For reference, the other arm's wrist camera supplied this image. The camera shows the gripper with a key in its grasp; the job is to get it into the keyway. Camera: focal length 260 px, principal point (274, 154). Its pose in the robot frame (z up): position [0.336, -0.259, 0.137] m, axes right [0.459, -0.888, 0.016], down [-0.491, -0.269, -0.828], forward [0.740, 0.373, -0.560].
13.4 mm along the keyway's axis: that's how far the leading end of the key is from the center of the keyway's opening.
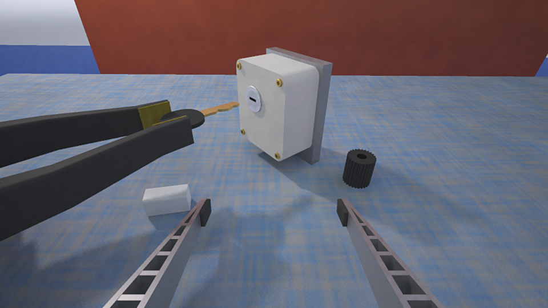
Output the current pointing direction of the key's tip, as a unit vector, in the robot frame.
[0.92, -0.40, 0.00]
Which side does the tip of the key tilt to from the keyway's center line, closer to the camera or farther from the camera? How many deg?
0°
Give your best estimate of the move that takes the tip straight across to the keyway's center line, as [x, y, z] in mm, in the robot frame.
[0.1, 0.2, 0.1]
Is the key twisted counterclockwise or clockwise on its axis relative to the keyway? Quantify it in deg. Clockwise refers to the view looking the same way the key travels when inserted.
Can't tell exactly from this view: somewhere between 26° clockwise and 15° counterclockwise. A closer look or another angle would help.
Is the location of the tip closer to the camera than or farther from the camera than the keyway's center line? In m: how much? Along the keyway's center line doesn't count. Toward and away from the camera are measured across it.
0.0001 m closer
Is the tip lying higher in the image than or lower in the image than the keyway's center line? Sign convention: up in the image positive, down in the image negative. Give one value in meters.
-0.0002
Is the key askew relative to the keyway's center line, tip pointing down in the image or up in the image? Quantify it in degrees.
0°
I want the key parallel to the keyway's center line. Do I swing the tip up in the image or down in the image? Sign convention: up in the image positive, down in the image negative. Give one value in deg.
0
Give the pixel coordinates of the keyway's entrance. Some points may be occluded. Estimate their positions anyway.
(252, 99)
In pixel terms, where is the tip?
(238, 103)
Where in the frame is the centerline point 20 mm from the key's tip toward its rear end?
(215, 110)
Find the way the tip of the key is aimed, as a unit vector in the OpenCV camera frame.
[0.77, -0.34, 0.53]
